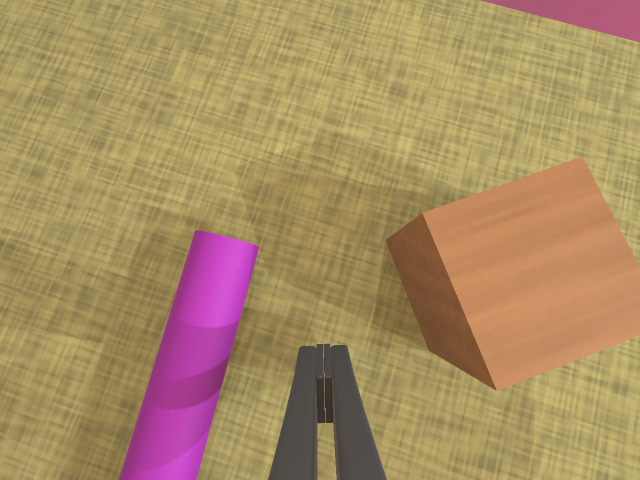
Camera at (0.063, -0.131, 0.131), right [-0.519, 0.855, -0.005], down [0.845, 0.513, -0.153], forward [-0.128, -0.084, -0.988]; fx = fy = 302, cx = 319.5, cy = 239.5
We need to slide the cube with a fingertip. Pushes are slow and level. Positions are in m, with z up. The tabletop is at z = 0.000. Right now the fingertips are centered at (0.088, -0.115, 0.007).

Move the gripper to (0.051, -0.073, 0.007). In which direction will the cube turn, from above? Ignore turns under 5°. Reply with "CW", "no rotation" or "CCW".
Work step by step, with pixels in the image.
The push goes from (323, 363) to (464, 337).
In the image, it goes mostly right.
The center of mass is at (491, 271). Projected to the push's height, it's at (467, 273).
The push's line passes below the center of mass.
Pushing right, below the center of mass, turns it counterclockwise.
Answer: CCW
